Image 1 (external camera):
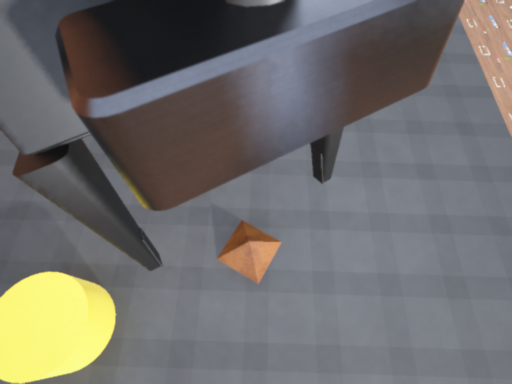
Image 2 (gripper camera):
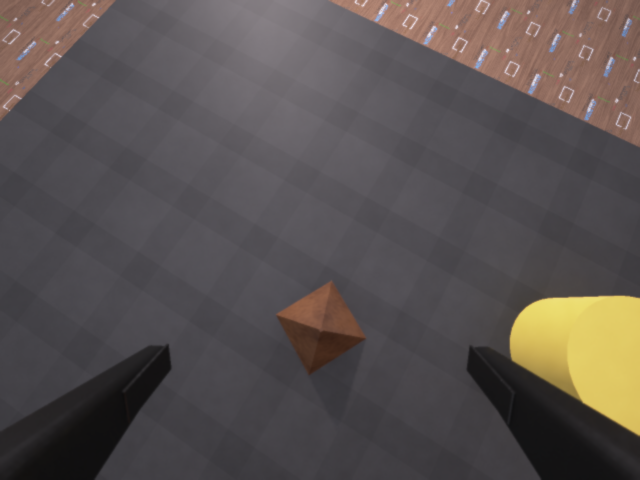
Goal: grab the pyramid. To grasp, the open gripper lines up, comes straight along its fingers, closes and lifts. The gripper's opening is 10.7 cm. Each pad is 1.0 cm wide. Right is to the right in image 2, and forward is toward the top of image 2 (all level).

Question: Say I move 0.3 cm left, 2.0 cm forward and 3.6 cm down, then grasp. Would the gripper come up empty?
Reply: Yes.

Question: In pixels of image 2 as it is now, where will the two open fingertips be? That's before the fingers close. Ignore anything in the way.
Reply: (205, 301) and (420, 301)

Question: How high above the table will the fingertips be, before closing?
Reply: 1.7 cm
